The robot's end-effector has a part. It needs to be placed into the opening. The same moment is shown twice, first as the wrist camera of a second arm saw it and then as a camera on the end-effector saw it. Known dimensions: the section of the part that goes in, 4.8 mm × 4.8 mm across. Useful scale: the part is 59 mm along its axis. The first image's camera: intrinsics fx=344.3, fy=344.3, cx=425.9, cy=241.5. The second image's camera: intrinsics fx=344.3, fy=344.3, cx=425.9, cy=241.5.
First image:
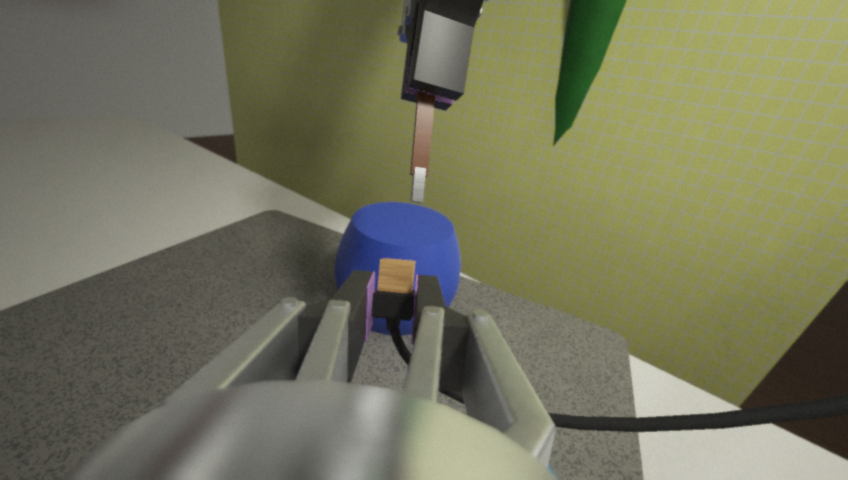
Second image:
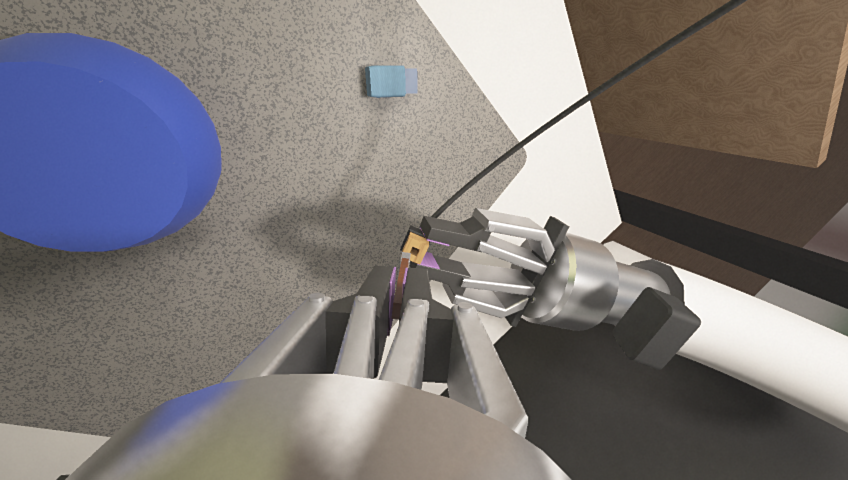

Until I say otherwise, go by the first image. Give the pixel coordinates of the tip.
[416, 201]
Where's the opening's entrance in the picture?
[398, 260]
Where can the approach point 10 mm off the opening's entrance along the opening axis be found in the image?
[400, 237]
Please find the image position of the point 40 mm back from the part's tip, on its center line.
[424, 112]
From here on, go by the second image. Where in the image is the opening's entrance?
[414, 251]
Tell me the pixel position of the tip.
[406, 256]
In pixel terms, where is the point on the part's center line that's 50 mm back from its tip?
[398, 299]
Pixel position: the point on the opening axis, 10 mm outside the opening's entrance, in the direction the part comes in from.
[413, 257]
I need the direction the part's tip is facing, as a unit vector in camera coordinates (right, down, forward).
[0.01, -0.33, 0.94]
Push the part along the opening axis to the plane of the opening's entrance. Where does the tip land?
[409, 241]
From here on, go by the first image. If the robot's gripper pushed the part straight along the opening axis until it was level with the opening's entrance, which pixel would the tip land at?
[411, 260]
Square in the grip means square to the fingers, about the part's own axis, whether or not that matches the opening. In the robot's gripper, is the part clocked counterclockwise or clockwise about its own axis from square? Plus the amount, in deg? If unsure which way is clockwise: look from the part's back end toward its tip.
Can't tell exactly from this view: somewhere between 11° clockwise and 20° counterclockwise. A closer look or another angle would help.
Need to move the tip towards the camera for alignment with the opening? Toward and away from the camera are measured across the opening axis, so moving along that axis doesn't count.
yes
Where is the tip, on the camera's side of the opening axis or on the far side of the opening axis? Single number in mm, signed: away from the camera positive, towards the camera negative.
5.1
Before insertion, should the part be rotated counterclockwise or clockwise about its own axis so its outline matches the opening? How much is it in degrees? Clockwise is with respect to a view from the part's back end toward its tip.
Can't tell exactly from this view: somewhere between 40° clockwise and 9° clockwise. A closer look or another angle would help.
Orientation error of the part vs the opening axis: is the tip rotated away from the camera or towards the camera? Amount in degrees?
away, 1°
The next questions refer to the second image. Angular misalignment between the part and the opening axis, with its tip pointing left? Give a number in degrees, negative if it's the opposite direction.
1
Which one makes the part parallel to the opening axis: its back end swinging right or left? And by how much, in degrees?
left, 1°
